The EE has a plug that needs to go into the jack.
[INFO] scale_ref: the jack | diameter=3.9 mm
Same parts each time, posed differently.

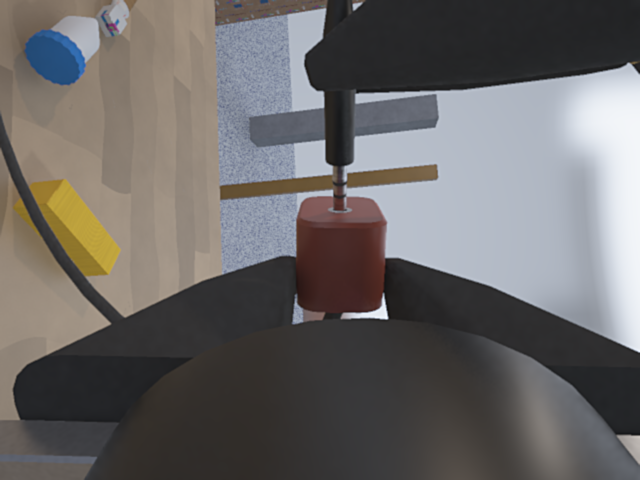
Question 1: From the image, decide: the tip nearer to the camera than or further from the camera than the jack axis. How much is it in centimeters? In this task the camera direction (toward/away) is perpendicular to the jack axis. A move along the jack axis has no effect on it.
0.2 cm nearer
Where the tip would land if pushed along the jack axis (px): [339, 211]
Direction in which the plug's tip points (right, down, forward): [0.03, 0.81, 0.59]

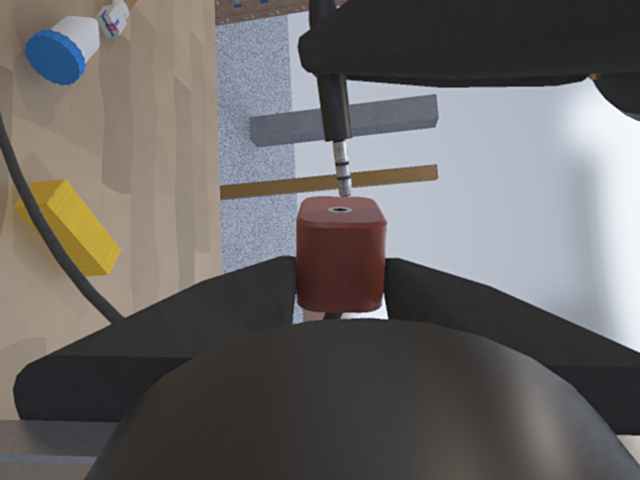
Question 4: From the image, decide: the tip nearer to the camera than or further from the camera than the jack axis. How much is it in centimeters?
0.3 cm nearer
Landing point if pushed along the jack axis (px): [345, 213]
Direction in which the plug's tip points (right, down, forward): [0.14, 0.95, 0.27]

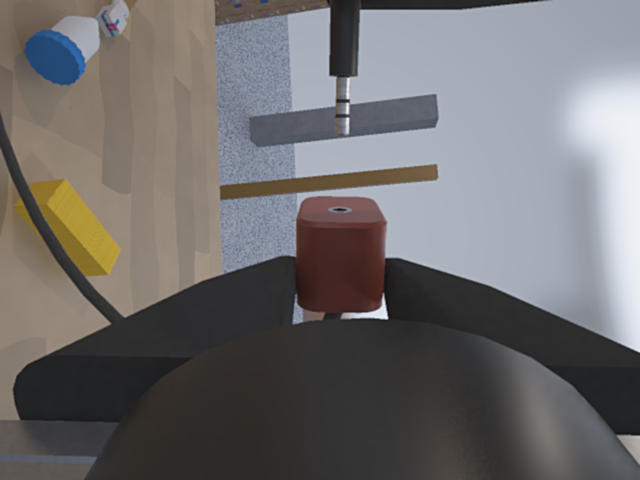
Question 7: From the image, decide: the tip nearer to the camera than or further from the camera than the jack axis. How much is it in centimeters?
0.0 cm
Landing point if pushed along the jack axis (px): [339, 209]
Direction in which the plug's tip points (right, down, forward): [-0.01, 0.96, 0.29]
